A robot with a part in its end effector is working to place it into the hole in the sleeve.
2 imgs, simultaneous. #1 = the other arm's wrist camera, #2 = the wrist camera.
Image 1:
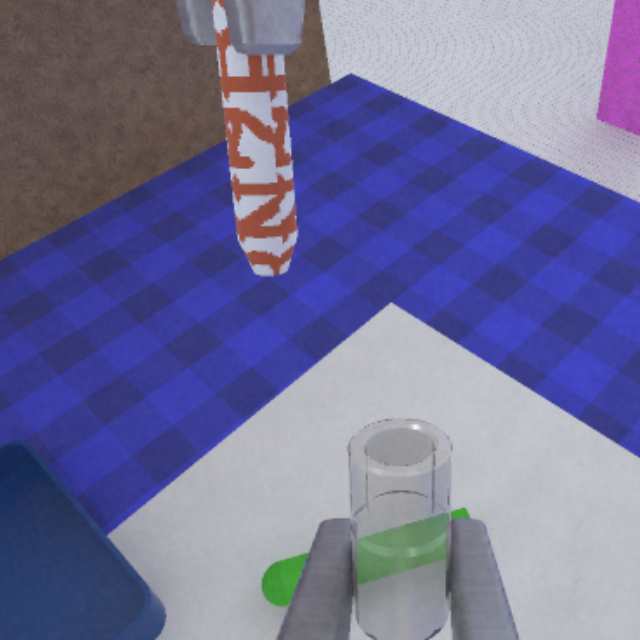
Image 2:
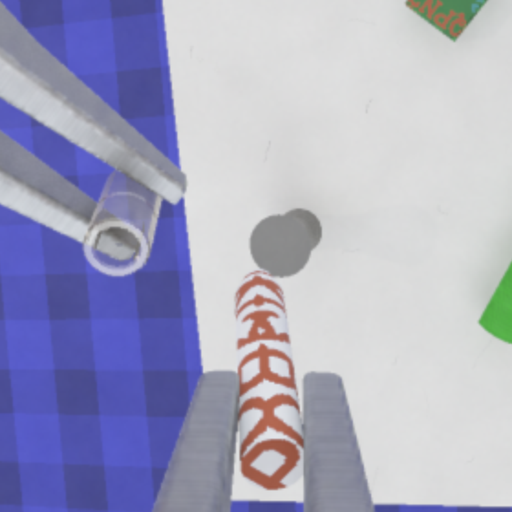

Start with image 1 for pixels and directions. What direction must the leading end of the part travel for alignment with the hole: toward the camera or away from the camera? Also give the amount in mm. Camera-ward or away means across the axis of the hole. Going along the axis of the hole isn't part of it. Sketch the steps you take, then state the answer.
Image 1: tip at (271, 270), hole at (400, 442)
Image 2: tip at (257, 280), hole at (116, 248)
Let g be the gap along the axis, d the offset away from image 1's camera, and s the offset to the right in image 1
s ≈ -13.7 mm
In image 1 it looks 21.0 mm out along the axis: 0.85 g + 0.53 d + 0.06 s = 21.0
In image 2 it looks 21.5 mm across the axis (right is positive): 0.98 d - 0.22 s = 21.5
Solving: g = 13.9 mm, d = 18.9 mm
Final answer: 18.9 mm toward
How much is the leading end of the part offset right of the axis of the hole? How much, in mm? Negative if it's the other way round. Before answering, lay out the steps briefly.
Tip at (271, 270), hole at (400, 442)
Gap along the axis ≈ 13.8 mm
Pushed straight in, it lands at (279, 372)
Its miss has a component of 116.1 px left
Scale that way ≈ 8.49 px/mm
Offset = 116.1 / 8.49 = 13.7 mm
Final answer: -13.7
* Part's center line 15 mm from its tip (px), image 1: (259, 145)
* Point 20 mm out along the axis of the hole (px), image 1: (398, 264)
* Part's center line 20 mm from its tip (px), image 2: (265, 365)
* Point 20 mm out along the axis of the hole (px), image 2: (95, 318)
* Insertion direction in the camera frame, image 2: [-0.07, -0.38, 0.92]
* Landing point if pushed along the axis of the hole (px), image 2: (255, 236)
